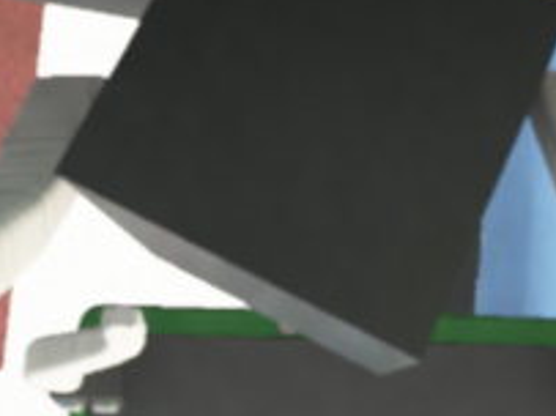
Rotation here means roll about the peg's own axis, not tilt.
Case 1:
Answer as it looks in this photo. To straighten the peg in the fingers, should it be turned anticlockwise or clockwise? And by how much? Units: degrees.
27° anticlockwise
